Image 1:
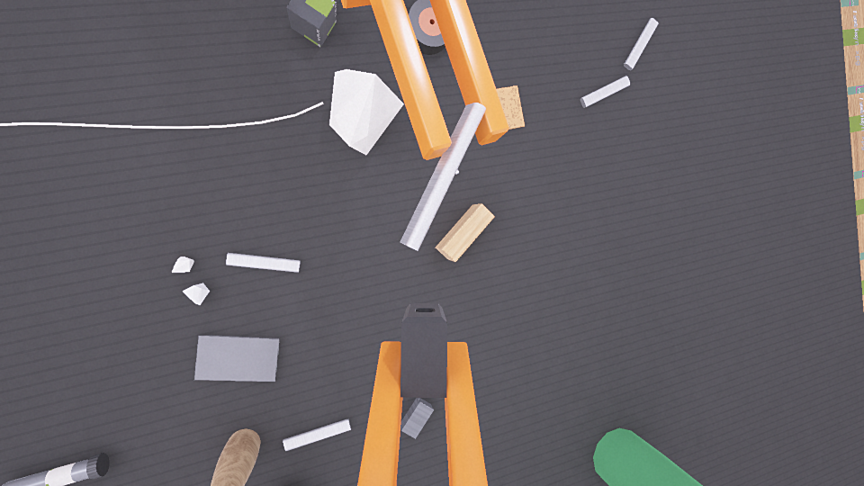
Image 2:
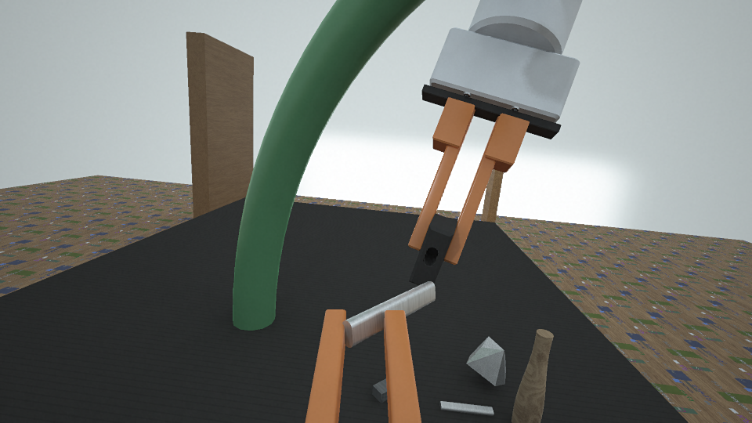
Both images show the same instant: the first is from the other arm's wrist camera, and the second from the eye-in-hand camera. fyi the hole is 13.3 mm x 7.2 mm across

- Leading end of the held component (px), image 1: (408, 246)
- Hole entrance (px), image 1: (424, 309)
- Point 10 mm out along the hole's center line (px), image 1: (425, 284)
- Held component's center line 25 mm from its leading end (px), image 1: (434, 193)
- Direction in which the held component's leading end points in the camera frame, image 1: [-0.43, 0.90, -0.04]
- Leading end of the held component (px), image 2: (430, 291)
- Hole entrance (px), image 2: (430, 257)
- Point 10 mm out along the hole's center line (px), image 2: (428, 263)
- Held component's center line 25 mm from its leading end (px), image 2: (404, 304)
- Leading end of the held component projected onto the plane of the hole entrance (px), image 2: (437, 272)
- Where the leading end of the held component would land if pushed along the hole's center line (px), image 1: (408, 307)
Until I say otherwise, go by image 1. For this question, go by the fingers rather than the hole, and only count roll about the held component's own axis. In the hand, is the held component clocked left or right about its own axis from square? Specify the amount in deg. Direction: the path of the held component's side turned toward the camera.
7° right
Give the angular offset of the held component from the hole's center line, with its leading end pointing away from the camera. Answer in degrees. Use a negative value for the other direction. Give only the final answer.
0
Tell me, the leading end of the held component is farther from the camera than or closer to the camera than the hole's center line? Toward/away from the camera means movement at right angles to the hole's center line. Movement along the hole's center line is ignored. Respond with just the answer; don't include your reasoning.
Farther
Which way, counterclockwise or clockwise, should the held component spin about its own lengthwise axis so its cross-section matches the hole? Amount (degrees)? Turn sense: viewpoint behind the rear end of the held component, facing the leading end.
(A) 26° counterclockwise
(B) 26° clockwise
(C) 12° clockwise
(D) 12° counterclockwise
B
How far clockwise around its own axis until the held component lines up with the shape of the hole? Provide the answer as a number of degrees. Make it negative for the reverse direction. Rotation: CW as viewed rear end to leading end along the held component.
26
